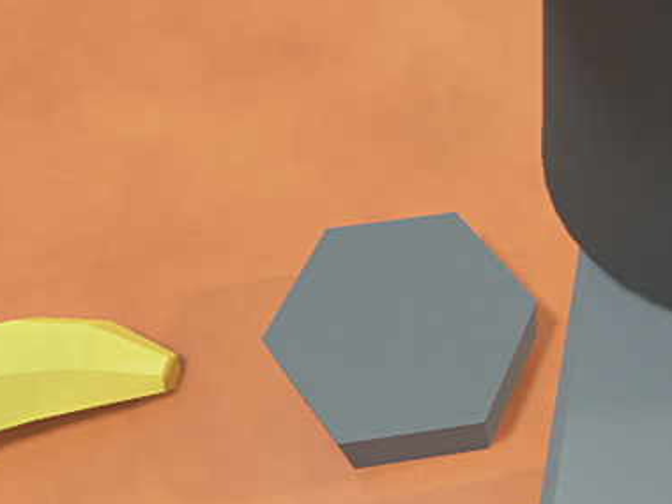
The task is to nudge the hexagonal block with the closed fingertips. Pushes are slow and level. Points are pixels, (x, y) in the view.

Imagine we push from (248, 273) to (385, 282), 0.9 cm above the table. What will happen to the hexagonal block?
It slides, and turns clockwise by about 15° (seen from above).
